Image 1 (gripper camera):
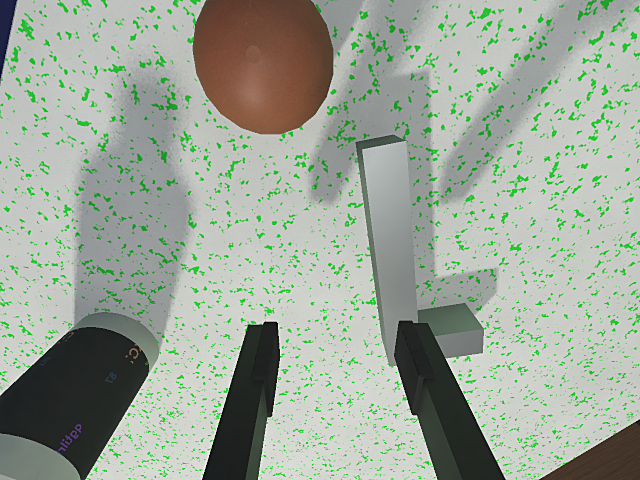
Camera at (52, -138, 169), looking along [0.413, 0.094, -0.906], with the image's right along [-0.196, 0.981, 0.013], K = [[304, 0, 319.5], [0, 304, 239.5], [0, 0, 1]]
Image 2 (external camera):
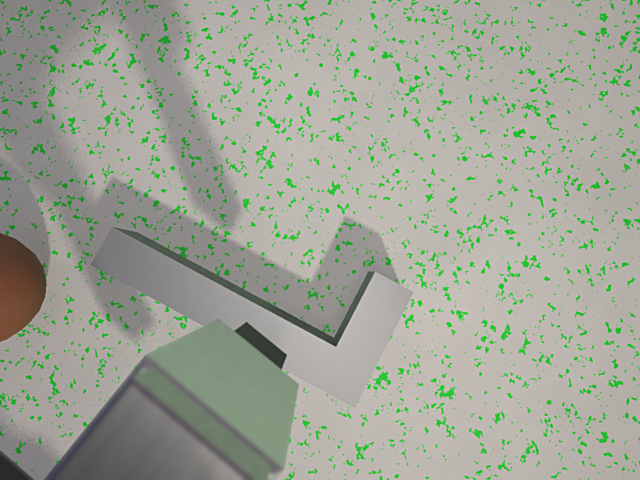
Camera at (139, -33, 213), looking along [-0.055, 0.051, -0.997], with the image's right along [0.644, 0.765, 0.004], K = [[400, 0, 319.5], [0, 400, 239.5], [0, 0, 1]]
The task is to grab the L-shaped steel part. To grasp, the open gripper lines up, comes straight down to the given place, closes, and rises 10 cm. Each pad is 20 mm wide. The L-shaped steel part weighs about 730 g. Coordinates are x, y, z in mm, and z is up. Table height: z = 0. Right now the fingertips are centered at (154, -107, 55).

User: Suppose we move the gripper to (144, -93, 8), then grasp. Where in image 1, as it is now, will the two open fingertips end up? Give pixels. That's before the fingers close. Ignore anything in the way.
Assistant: (312, 276) and (404, 275)

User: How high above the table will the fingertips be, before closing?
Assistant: 8 mm

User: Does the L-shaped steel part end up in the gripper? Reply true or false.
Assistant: false

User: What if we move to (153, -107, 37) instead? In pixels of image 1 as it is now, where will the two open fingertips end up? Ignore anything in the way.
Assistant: (283, 313) and (388, 312)

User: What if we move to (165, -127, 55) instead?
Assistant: (235, 350) and (350, 349)

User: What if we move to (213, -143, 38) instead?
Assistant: (210, 383) and (304, 382)

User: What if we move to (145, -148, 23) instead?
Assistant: (214, 275) and (317, 274)
